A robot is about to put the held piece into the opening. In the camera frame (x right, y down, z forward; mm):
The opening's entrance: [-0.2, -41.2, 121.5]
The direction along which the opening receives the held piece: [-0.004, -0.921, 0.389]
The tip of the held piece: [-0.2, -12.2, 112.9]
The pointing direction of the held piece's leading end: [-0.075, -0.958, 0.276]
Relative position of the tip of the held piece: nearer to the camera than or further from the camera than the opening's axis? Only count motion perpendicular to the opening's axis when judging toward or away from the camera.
Further
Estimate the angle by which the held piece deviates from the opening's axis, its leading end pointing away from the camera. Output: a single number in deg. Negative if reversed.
-7
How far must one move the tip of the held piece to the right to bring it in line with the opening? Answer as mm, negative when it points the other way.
0.2
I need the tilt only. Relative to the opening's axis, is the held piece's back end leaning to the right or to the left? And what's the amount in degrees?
4 degrees right
